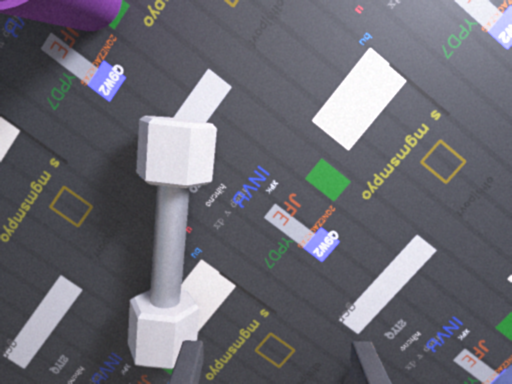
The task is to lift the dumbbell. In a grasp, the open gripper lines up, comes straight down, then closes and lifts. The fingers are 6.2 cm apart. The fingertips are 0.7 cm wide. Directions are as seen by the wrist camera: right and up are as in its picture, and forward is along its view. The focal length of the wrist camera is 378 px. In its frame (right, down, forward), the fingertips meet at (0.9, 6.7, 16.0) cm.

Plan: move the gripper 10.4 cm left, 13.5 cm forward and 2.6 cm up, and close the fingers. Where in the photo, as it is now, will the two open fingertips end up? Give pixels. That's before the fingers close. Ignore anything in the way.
(94, 244) and (173, 244)

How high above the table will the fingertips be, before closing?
2.7 cm

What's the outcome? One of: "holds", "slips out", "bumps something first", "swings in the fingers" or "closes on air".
bumps something first

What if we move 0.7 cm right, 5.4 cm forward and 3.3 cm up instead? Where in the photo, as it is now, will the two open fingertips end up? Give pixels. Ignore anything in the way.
(229, 253) and (339, 253)

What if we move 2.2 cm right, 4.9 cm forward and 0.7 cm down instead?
(255, 325) and (367, 326)

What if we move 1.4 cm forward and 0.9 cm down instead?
(207, 357) and (342, 358)

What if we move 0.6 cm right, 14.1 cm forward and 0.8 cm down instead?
(235, 286) and (313, 287)
